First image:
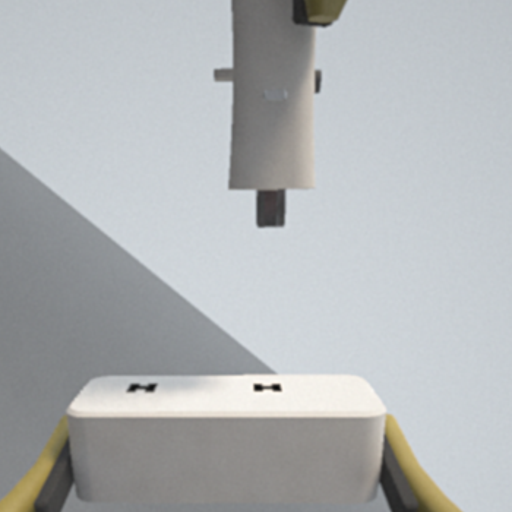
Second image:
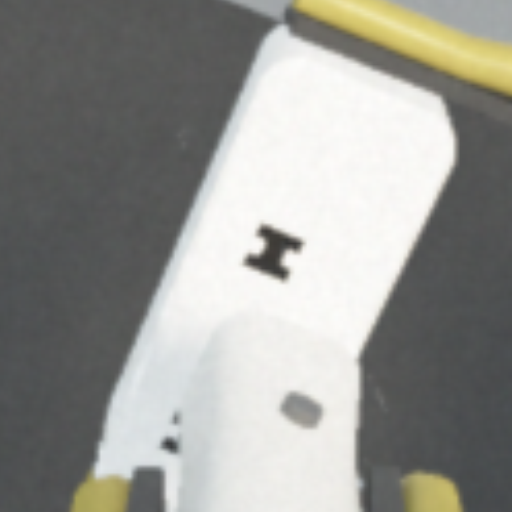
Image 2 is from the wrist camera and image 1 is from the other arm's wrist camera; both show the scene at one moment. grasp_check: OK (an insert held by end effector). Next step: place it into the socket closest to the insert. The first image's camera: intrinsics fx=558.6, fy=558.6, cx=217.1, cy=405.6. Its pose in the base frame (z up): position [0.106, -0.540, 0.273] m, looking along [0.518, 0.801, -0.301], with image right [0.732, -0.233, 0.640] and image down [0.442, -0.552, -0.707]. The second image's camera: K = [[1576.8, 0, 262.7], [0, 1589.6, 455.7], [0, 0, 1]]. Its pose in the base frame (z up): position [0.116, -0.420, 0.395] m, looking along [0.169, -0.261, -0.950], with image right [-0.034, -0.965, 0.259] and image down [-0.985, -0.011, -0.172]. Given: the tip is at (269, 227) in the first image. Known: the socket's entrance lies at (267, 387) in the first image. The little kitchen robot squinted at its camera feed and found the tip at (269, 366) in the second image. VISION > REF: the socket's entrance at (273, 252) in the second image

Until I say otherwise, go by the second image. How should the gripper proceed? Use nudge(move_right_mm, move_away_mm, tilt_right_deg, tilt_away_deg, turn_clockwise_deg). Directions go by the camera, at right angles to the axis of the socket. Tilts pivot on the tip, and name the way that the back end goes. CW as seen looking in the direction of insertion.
nudge(0.1, 0.0, 0, 0, 0)
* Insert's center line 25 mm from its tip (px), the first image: (273, 44)
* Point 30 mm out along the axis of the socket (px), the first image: (270, 205)
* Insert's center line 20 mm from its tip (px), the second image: (266, 481)
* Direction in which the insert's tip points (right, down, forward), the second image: [0.02, -0.46, 0.89]
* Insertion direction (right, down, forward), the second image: [0.02, -0.46, 0.89]
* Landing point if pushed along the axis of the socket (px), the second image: (272, 253)
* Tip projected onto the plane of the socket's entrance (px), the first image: (267, 387)
